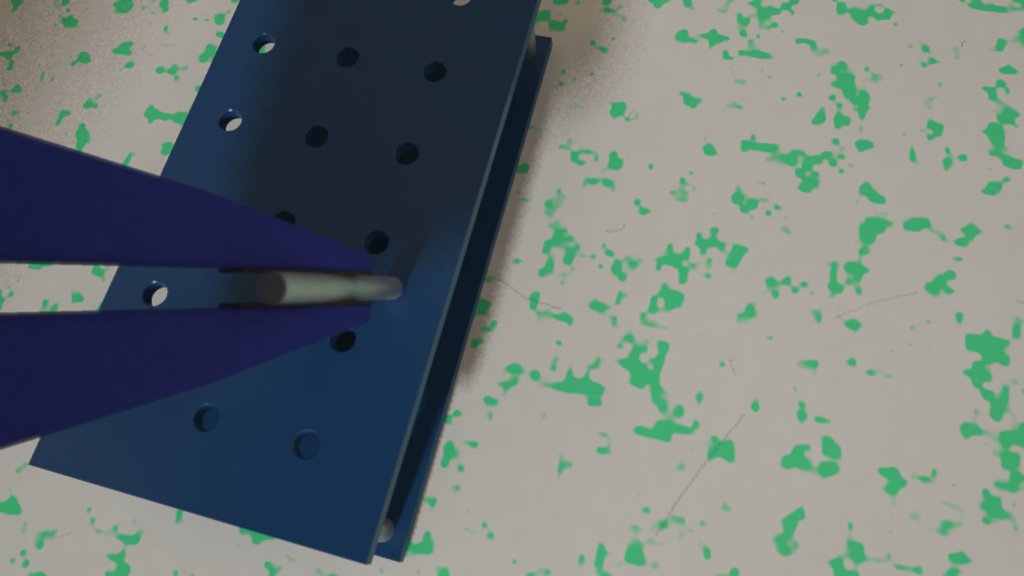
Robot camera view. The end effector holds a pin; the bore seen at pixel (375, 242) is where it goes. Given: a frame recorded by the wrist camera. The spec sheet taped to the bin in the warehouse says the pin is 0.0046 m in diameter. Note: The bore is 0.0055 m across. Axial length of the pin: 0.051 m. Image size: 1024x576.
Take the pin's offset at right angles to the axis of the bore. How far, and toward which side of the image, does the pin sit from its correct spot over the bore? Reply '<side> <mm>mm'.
right 4.5mm
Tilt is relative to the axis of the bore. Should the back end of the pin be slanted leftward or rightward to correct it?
It should be slanted rightward.
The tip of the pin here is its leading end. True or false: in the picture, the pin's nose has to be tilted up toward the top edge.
False
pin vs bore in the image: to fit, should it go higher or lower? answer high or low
high
